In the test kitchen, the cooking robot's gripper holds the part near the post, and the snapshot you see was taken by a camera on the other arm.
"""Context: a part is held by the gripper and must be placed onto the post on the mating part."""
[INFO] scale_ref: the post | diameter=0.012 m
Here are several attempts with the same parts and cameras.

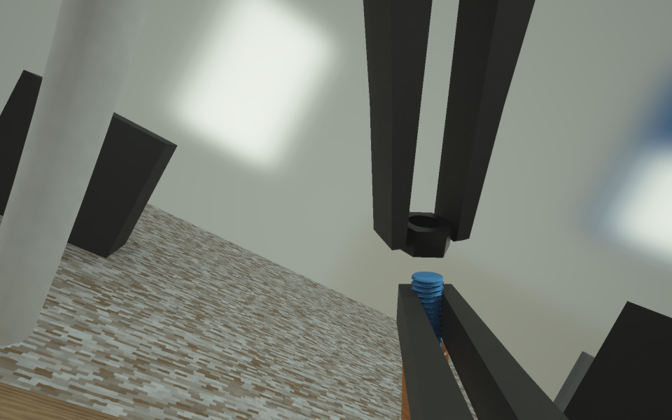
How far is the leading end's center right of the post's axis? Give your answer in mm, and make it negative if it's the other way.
-3
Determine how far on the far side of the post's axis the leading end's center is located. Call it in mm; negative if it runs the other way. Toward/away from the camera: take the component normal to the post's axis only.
+4
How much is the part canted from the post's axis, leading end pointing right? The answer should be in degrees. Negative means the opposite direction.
-6
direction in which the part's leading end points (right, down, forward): [-0.05, 0.93, 0.36]

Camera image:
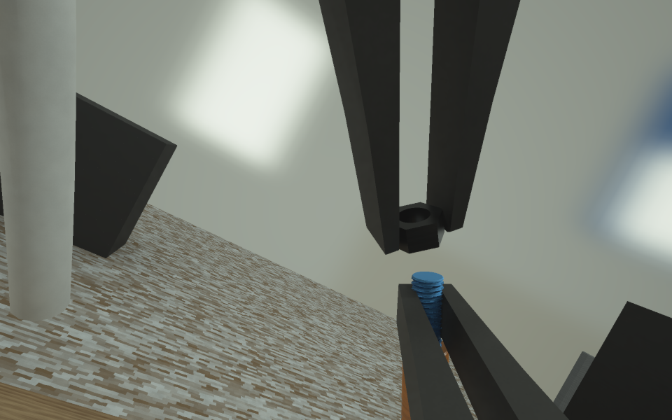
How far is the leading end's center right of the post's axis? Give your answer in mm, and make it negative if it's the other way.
-5
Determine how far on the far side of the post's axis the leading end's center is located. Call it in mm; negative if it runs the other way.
+4
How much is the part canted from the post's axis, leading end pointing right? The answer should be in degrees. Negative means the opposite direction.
+7
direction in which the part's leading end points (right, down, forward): [0.20, 0.89, 0.41]

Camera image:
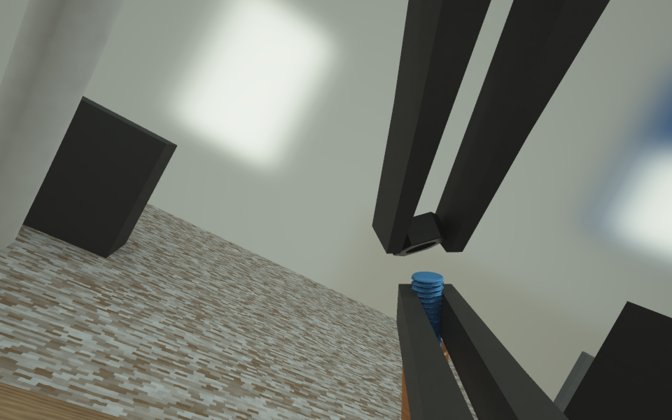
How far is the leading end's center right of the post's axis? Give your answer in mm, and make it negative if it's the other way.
-3
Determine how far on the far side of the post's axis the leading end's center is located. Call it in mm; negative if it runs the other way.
+4
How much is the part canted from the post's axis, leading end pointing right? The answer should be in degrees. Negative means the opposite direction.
+22
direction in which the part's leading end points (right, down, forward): [0.28, 0.91, -0.30]

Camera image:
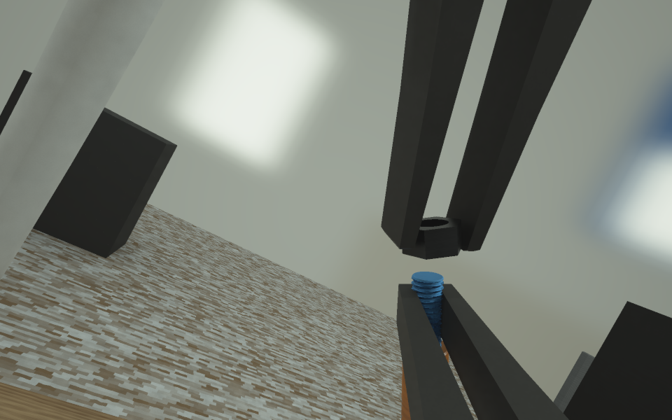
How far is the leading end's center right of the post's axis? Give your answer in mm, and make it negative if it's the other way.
+1
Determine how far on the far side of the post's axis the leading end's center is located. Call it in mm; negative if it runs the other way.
-3
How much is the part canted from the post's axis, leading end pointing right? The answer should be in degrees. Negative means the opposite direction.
+5
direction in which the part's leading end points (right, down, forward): [0.11, 0.98, 0.17]

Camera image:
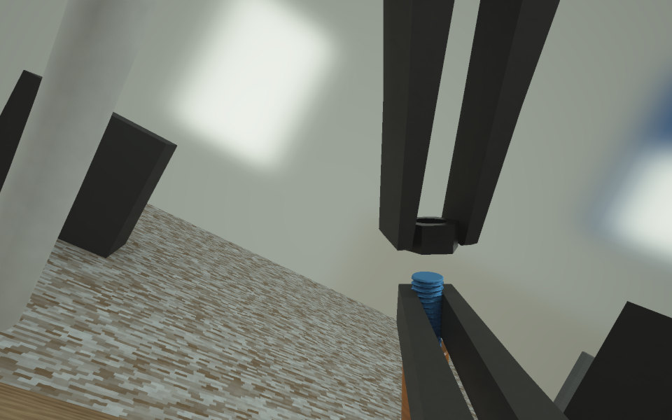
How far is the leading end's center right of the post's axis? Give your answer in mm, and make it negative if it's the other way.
0
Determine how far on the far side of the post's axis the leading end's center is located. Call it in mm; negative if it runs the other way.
0
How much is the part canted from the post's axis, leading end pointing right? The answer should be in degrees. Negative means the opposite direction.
0
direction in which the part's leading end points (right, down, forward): [0.01, 0.99, 0.14]

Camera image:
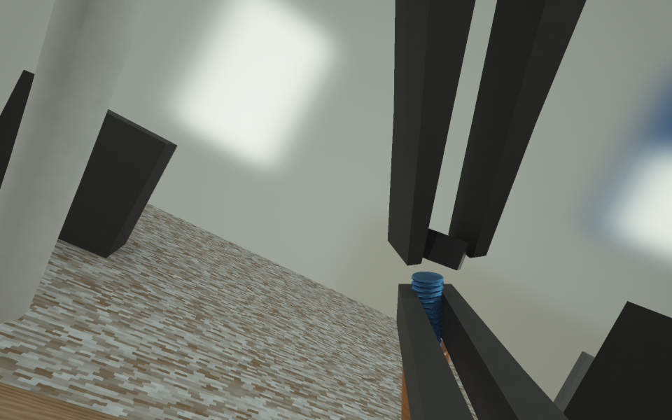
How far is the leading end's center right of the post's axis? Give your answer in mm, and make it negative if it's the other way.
+2
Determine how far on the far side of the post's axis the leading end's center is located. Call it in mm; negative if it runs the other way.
-1
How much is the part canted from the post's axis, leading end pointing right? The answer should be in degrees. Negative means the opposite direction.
-19
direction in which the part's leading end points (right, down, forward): [-0.35, 0.94, 0.03]

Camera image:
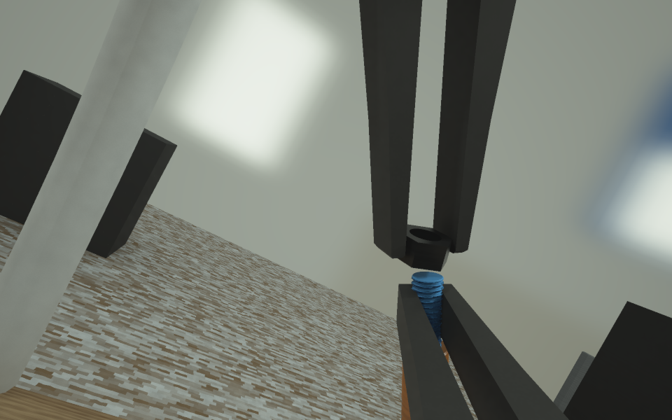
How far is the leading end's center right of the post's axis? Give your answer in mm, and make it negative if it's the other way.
-3
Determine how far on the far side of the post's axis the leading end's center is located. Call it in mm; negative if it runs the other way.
+6
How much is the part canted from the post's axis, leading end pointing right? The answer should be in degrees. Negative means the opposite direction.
-12
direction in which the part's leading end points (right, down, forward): [-0.17, 0.94, 0.30]
